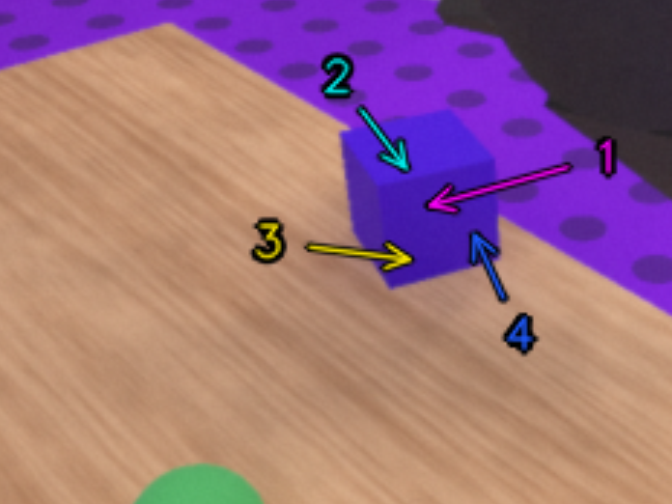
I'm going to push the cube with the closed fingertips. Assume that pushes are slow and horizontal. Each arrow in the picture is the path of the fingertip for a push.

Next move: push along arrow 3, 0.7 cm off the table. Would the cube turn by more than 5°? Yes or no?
Yes

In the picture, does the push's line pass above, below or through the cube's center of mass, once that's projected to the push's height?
Below it

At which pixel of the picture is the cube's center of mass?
(420, 196)
